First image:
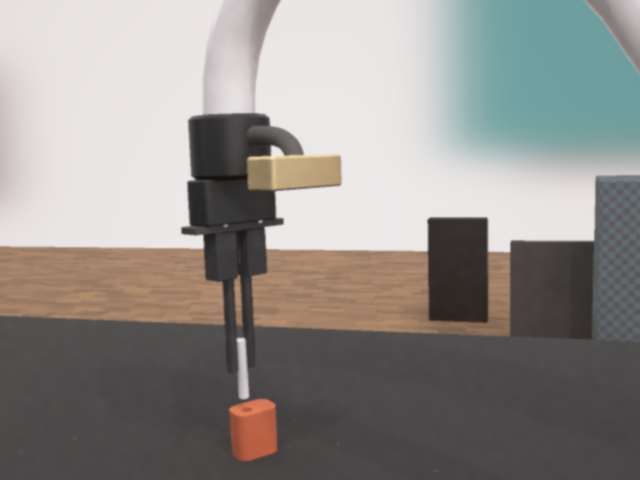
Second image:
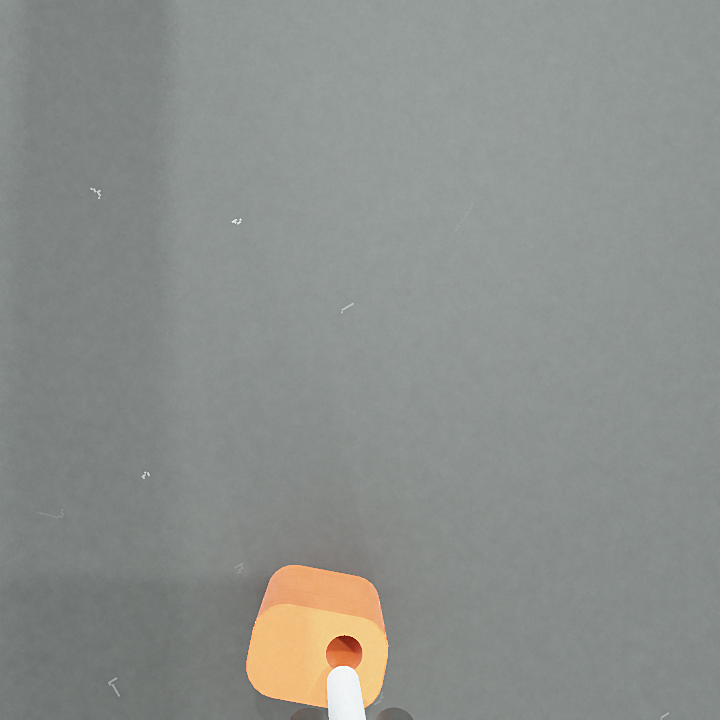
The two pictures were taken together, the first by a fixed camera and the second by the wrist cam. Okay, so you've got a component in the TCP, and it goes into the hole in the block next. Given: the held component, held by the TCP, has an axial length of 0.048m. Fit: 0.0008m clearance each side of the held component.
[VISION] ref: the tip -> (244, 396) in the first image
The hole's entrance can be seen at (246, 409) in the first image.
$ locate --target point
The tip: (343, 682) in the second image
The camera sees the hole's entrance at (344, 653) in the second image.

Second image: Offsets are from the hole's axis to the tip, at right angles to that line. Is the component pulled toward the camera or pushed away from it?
pushed

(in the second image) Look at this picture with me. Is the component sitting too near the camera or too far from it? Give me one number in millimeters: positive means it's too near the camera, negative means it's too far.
-2.9 mm

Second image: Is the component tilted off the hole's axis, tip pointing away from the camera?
Yes
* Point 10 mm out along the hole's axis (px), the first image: (245, 398)
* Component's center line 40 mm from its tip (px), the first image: (240, 350)
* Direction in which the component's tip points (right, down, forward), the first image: [0.04, 0.98, 0.21]
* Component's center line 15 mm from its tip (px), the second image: (346, 709)
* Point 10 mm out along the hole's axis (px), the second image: (344, 670)
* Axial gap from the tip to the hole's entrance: 10.1 mm
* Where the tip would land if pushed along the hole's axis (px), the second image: (342, 665)
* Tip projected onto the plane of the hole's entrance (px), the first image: (244, 408)
